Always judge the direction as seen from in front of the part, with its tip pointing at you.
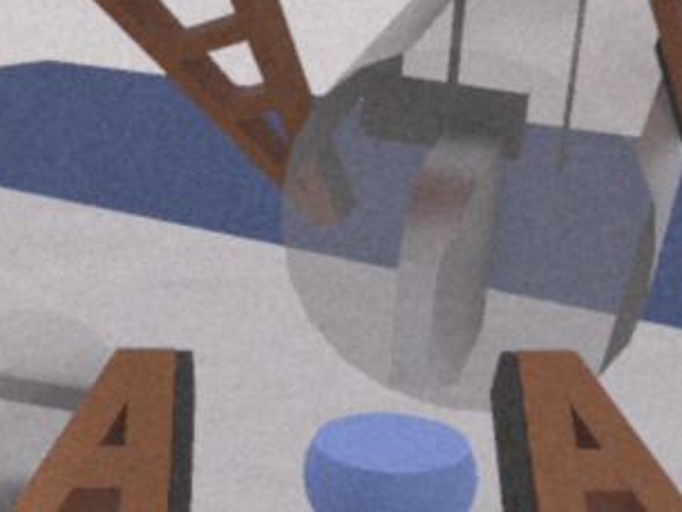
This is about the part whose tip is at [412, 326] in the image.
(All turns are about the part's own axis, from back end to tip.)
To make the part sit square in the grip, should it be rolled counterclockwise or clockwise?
Counterclockwise

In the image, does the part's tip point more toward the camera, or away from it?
Toward
